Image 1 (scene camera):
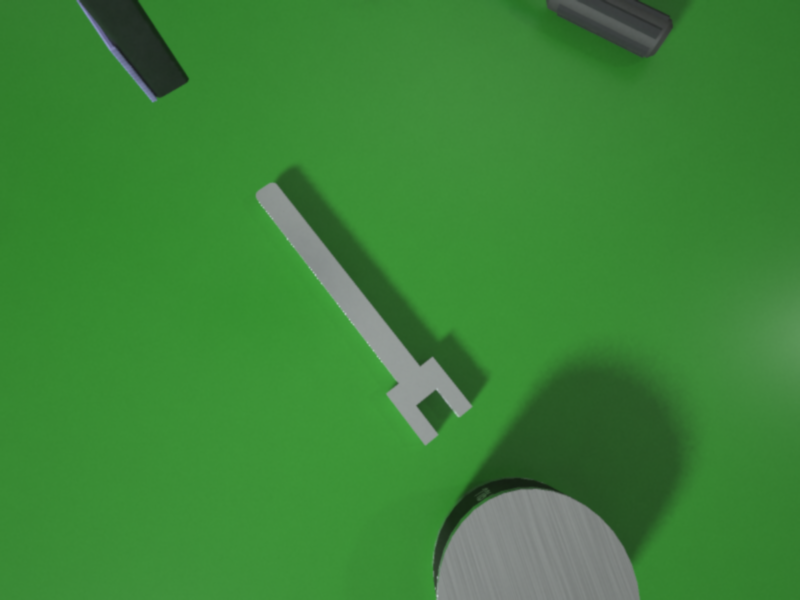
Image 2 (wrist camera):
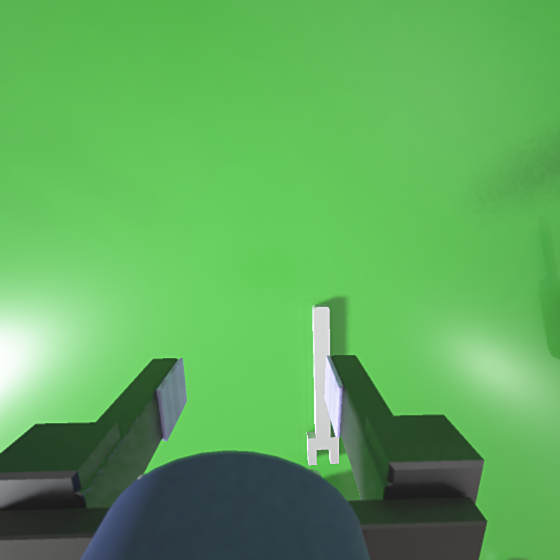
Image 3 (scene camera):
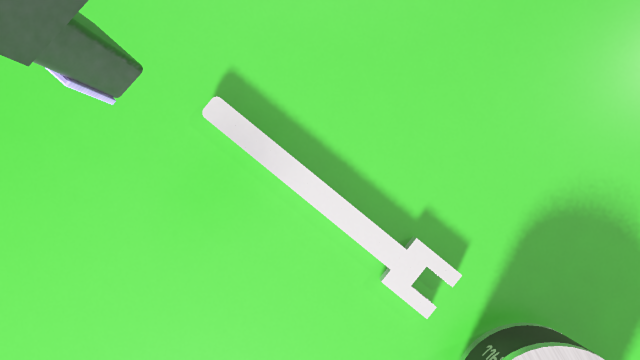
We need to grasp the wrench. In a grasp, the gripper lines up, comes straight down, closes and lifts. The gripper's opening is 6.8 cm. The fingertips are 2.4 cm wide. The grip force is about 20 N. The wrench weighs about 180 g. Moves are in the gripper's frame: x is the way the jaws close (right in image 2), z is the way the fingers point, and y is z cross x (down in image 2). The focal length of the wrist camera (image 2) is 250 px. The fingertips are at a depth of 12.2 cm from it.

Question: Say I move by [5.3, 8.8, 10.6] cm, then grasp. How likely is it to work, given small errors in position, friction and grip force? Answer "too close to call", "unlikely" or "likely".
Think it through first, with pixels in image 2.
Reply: Open fingertips: [285, 393] and [354, 392]
Their height above the table: 0.5 cm
Way in: clear.
The fingers overlap it by 0.4 cm from their tips.
Width at the pads: 1.4 cm
Once gripped, the pads press on it head-on.
Weight: about 180 g
Center of mass: [321, 396], 0.4 cm horizontally from the middle of where it's gripped
The pads can hold that.
Answer: likely
